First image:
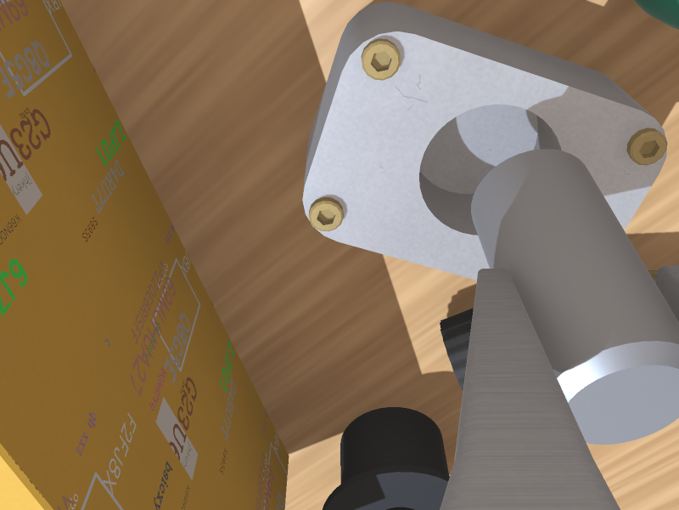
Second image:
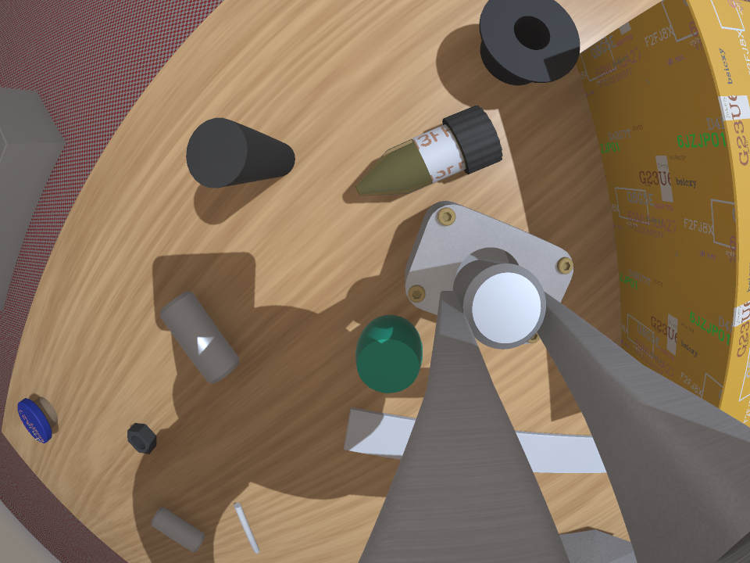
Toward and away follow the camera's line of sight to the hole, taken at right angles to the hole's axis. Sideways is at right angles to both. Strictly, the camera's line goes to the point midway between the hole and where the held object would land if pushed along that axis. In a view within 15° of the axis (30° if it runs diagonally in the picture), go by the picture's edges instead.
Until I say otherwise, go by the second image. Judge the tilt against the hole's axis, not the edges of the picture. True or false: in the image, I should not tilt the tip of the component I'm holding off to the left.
False
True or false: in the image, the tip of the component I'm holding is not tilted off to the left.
True
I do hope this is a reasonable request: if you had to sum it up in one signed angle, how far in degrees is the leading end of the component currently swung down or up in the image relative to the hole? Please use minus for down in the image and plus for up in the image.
-11°
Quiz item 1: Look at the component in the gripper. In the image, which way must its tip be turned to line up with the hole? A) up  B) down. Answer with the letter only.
A
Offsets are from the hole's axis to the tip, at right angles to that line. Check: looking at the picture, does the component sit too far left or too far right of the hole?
Too far left
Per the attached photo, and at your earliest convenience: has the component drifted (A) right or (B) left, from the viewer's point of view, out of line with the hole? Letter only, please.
B
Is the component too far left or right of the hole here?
left
